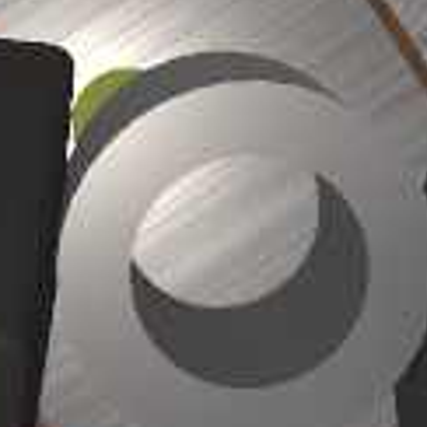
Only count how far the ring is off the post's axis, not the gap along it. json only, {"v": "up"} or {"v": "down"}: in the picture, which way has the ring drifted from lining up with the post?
{"v": "down"}

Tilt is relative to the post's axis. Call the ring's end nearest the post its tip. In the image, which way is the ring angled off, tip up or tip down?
Tip up

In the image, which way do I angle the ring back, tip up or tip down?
Tip down

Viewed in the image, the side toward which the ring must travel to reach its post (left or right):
Left

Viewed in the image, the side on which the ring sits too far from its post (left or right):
Right

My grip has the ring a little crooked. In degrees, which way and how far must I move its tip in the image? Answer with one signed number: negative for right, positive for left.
-2°
